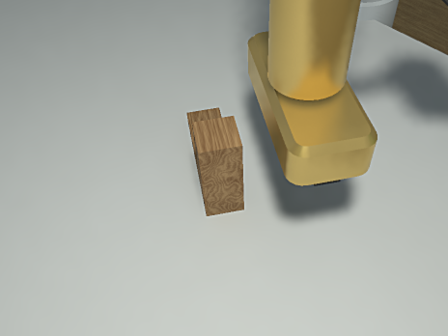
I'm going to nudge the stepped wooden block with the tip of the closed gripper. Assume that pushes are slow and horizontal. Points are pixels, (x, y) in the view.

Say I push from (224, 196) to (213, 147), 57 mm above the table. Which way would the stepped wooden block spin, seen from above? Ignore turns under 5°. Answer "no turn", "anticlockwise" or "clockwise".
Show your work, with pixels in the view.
In the view, it goes mostly up.
The center of mass is at (216, 160). Projected to the push's height, it's at (214, 133).
The push's line passes through the center of mass.
Pushing up, through the center of mass, slides it with almost no turn.
Answer: no turn
